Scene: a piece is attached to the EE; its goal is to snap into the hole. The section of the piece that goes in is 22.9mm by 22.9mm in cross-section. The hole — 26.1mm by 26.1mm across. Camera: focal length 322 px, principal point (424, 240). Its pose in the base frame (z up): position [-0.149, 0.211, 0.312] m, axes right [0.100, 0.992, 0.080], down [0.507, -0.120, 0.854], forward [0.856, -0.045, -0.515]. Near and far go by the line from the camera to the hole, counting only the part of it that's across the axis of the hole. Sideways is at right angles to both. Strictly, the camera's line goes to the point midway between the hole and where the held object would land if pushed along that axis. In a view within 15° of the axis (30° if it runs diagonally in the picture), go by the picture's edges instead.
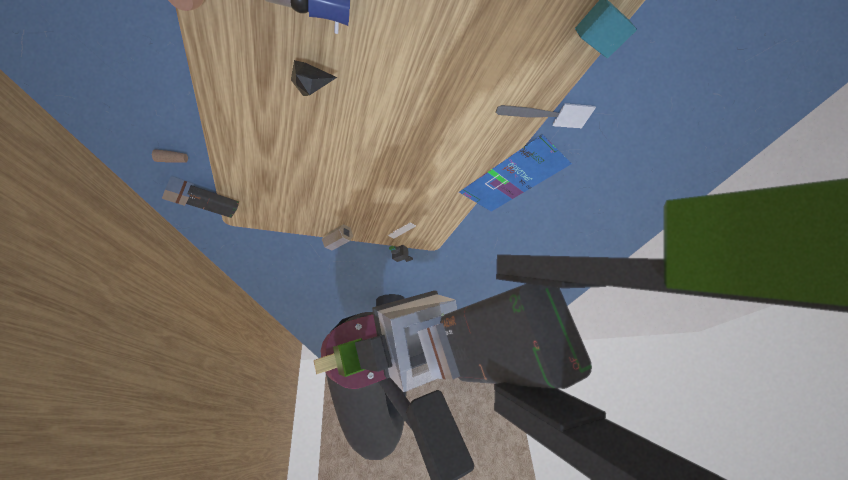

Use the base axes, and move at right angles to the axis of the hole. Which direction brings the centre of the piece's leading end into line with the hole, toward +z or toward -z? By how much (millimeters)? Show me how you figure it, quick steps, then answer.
Move toward the bottom of the picture ≈ 2.2 mm, along [0.15, -0.59, 0.80]
Move further from the camera ≈ 0.6 mm, along [0.65, 0.67, 0.37]
z: 2.2 × 0.8 + 0.6 × 0.37 = 2.0 mm
Final answer: +z, 2.0 mm
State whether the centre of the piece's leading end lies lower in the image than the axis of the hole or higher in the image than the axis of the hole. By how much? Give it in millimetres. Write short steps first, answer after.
Tip at (443, 347), hole at (431, 344)
Gap along the axis ≈ 13.2 mm
Pushed straight in, it lands at (432, 340)
Its miss has a component of 4.1 px toward the top of the picture
Scale that way ≈ 1.89 px/mm
Offset = 4.1 / 1.89 = 2.2 mm
Final answer: Higher, 2.2 mm
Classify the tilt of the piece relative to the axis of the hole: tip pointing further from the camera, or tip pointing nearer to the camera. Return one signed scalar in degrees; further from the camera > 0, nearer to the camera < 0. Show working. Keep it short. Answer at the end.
Tip at (443, 347)
50 mm back along its center line: (495, 338)
If it were straight, that would be at (507, 385)
The difference has a component of 25.2 px nearer to the camera
At about 2.15 px/mm, that's 25.2 / 2.15 = 11.7 mm
Its rear end leans asin(11.7 / 50) = 14° that way, so its tip points further from the camera
Final answer: 14
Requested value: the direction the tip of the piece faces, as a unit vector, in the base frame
[0.89, -0.42, -0.18]
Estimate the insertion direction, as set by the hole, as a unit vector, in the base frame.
[0.75, -0.46, -0.48]
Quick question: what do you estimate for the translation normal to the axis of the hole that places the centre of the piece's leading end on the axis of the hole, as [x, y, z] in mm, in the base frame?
[0.7, -0.9, 1.9]
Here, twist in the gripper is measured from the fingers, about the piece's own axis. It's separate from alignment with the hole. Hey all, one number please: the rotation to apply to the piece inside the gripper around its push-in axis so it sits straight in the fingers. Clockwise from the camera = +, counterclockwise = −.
14°
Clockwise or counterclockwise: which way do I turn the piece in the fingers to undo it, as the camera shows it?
clockwise
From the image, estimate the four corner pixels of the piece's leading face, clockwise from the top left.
(418, 332), (454, 320), (468, 361), (431, 376)
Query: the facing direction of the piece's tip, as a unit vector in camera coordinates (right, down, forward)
[-0.34, 0.35, 0.87]
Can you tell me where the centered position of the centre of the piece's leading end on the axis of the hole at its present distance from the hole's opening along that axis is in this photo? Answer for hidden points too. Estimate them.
(442, 351)
